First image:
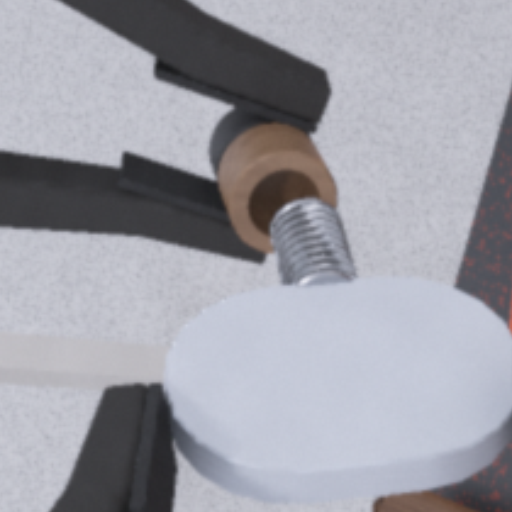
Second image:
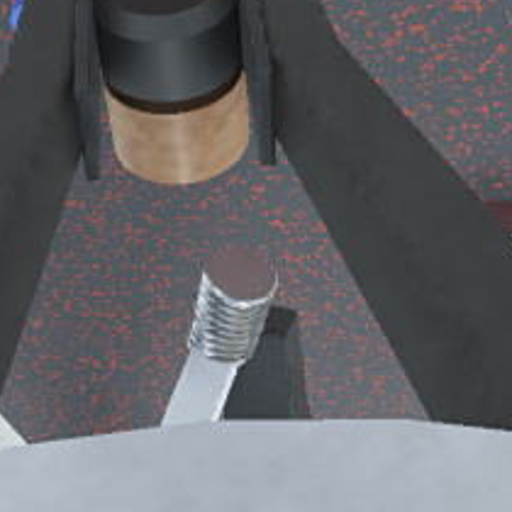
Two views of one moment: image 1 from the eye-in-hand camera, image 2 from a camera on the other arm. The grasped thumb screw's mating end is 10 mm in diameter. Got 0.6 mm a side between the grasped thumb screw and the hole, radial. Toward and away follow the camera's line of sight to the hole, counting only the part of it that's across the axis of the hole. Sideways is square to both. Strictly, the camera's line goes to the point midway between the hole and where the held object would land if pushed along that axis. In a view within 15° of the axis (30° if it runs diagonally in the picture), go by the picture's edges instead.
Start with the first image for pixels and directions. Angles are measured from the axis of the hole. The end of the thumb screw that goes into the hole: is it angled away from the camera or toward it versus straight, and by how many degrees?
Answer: Toward the camera, 13.5°
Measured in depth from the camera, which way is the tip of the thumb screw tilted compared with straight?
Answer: Toward the camera
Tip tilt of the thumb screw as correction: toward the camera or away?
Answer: As correction, the tip should be tilted 13.5° away from the camera.
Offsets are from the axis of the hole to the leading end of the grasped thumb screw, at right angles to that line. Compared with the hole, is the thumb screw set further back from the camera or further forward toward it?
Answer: Further forward
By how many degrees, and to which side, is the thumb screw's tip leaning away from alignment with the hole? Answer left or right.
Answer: 7.5 degrees, right
